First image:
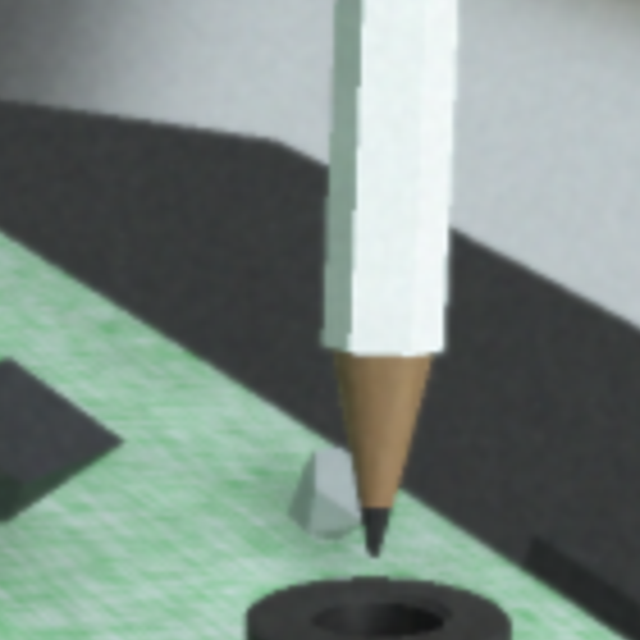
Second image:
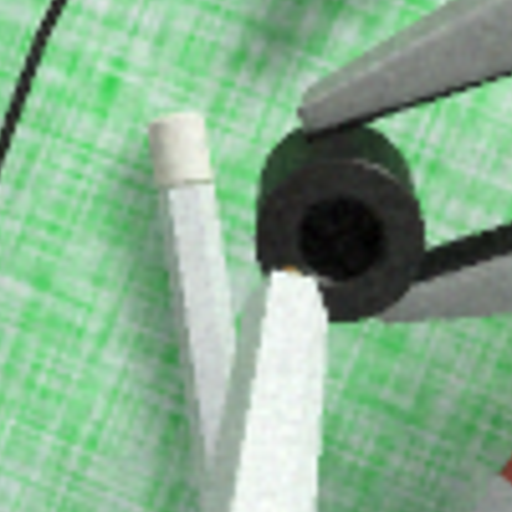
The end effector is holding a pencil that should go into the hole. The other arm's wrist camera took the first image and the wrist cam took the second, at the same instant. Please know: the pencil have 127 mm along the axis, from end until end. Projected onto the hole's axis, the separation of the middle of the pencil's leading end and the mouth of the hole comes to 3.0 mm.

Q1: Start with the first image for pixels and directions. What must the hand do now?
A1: Move the pencil 7 mm nearer to the camera. Then slide it straight in.
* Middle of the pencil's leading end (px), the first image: x=373, y=555
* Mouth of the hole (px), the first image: x=378, y=613
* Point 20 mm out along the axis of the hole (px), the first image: x=383, y=372
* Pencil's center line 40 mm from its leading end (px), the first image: x=393, y=81
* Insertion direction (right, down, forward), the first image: [-0.01, 0.93, 0.37]
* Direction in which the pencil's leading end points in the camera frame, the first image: [-0.03, 0.94, 0.34]
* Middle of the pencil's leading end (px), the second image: x=291, y=269
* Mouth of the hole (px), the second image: x=340, y=242
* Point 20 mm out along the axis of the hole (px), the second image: x=344, y=284
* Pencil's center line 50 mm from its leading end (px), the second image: x=275, y=393
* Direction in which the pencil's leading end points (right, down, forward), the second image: [0.07, -0.42, 0.91]
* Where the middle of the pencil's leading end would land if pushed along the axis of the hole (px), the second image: x=291, y=263
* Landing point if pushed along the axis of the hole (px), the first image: x=373, y=588
